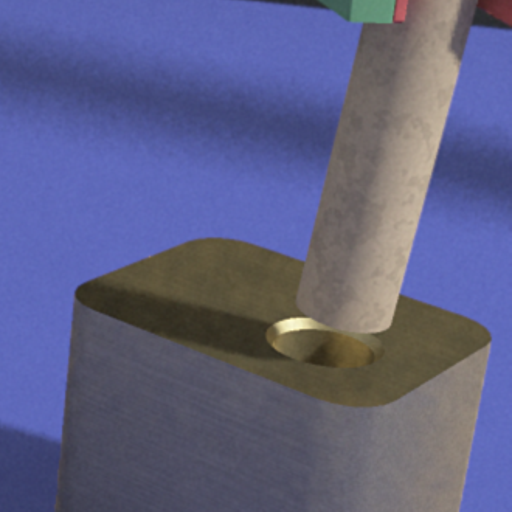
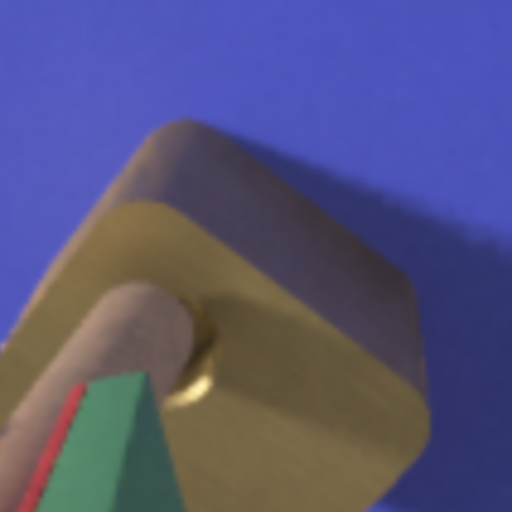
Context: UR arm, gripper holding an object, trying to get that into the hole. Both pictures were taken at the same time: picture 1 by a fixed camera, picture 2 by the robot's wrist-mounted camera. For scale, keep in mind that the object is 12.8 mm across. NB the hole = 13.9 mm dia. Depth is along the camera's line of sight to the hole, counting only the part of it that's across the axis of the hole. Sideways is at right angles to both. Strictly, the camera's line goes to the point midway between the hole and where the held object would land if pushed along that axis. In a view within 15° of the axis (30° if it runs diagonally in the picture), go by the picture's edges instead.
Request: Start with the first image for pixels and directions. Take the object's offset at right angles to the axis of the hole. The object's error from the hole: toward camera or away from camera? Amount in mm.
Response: Toward camera, 4.8 mm.

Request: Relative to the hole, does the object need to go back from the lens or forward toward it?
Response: Back from the lens, 4.8 mm.

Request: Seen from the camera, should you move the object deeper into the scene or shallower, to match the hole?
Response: Deeper

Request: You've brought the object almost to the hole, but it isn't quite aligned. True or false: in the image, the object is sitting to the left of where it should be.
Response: False

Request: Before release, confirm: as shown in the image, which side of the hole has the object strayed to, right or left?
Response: Right

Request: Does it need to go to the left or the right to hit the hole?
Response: left

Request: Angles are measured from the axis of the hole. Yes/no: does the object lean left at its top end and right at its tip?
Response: no

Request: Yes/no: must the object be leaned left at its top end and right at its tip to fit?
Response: yes
